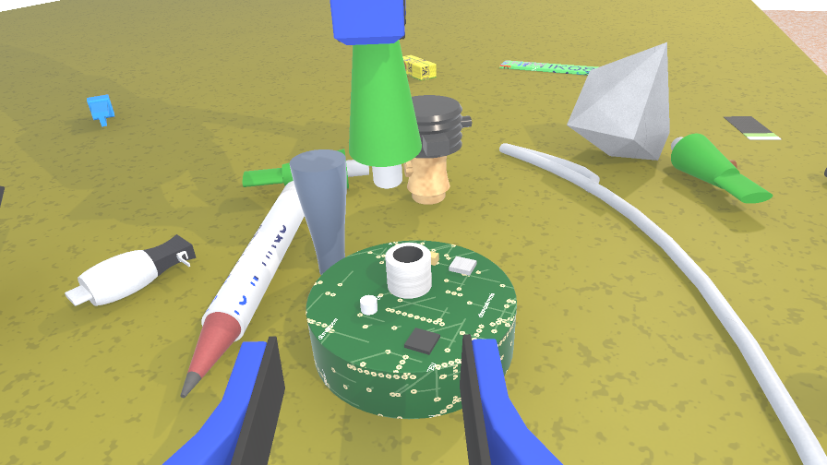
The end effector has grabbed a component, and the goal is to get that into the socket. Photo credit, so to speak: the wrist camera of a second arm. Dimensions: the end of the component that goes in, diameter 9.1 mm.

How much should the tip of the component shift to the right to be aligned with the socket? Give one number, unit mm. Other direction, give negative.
5.0
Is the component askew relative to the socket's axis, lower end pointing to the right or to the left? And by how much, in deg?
1° right
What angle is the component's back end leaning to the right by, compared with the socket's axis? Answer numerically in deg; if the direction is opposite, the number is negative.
-1
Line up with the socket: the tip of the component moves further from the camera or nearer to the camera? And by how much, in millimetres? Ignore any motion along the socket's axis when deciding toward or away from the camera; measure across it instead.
0.5 mm nearer
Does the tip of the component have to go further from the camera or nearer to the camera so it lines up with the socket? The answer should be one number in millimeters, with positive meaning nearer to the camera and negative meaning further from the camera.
0.5
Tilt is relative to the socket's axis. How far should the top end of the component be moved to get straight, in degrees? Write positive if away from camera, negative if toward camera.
+7°
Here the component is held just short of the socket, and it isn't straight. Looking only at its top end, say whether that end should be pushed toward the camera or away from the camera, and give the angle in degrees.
Away from the camera, 7°
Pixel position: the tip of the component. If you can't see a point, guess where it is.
(388, 180)
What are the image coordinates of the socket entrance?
(408, 254)
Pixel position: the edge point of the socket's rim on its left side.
(392, 255)
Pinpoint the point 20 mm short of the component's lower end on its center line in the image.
(383, 123)
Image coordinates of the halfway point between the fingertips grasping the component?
(373, 32)
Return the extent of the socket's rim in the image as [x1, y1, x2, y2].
[392, 245, 423, 262]
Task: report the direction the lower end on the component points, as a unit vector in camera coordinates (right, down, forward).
[0.04, 0.78, 0.63]
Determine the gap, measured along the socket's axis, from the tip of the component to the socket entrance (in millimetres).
27.7
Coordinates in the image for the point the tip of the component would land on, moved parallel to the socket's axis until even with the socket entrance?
(393, 254)
